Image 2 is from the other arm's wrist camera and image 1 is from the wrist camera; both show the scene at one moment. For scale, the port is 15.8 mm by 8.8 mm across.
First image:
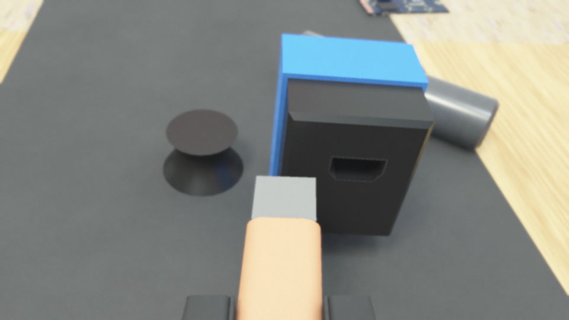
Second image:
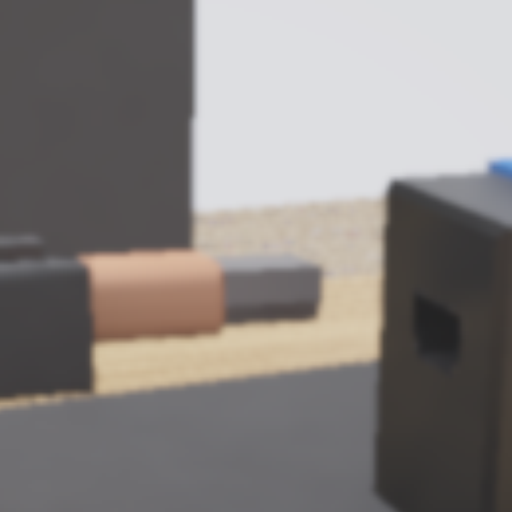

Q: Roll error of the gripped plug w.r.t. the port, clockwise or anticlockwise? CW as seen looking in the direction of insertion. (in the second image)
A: Anticlockwise
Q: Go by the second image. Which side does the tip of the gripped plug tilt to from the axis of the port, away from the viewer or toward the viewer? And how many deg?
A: Toward, 3°
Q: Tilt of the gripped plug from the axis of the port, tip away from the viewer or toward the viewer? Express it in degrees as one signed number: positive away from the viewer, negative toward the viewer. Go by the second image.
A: -3
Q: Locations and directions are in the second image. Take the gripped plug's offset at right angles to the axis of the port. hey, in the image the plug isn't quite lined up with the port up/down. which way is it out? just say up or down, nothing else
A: up
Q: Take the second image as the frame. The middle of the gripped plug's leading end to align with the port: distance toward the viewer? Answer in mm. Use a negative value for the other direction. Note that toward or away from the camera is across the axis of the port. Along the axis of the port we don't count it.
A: 20.0
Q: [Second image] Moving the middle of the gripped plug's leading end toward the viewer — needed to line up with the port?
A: Yes
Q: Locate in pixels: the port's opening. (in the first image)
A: [356, 169]
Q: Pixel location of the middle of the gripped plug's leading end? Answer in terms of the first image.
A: [285, 187]
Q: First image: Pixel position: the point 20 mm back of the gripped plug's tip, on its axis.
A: [282, 247]
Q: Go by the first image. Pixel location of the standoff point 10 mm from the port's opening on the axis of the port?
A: [360, 194]
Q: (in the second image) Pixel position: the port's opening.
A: [436, 334]
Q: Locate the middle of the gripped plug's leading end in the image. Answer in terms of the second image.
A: [306, 287]
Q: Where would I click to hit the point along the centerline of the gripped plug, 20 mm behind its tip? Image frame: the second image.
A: [177, 295]
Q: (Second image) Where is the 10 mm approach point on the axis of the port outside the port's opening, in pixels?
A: [370, 339]
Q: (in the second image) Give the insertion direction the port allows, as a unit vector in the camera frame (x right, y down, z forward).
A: [0.97, -0.10, 0.24]
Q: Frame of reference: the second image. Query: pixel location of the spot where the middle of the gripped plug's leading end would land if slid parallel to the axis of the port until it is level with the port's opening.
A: [378, 282]
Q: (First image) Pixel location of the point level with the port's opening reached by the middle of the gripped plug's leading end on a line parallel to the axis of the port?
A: [285, 158]
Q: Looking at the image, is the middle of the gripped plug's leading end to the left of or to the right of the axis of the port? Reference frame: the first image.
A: Left
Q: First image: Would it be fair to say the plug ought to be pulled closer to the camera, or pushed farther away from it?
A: pushed
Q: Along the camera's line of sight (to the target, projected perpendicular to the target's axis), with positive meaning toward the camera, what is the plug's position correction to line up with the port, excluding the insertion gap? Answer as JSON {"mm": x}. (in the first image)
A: {"mm": -7.3}
